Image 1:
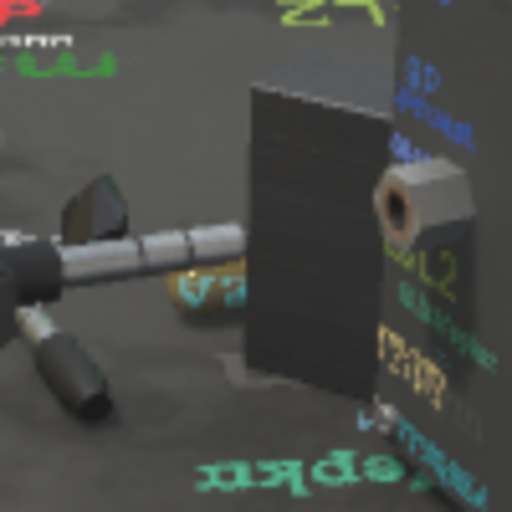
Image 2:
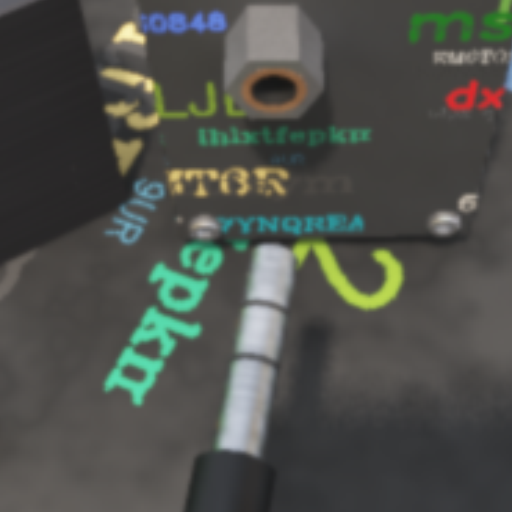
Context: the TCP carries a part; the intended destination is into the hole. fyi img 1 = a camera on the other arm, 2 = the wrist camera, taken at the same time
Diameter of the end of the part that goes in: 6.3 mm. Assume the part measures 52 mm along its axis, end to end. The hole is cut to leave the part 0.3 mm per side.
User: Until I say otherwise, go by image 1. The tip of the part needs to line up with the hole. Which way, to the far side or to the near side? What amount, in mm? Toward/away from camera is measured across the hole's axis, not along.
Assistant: 0 mm
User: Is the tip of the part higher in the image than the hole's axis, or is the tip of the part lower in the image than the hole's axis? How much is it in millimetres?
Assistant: Higher, 1 mm
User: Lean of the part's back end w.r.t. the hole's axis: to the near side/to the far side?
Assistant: Far side
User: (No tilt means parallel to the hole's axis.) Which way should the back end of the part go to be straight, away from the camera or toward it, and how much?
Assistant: Toward the camera, 9 degrees.
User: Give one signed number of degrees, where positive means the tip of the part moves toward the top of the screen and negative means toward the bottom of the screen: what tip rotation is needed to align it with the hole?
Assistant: 4
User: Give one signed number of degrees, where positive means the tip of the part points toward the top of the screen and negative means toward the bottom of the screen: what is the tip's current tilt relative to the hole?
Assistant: -4
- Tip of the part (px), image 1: x=243, y=242
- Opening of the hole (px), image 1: x=396, y=211
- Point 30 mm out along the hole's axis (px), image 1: x=235, y=248
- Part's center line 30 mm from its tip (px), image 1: x=53, y=270
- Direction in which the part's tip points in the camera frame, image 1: [0.89, -0.11, 0.45]
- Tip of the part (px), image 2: x=275, y=252
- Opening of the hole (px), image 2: x=274, y=90
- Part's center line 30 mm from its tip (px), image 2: x=235, y=467
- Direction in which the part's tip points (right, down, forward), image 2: [0.16, -0.85, 0.50]
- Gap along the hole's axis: 29 mm
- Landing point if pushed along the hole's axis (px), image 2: x=273, y=87
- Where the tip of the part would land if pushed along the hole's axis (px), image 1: x=396, y=206
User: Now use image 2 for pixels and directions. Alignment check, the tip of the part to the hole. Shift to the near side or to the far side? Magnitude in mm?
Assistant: Far side, 1 mm
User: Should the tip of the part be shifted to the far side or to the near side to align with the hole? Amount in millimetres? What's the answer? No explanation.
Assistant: Far side, 1 mm
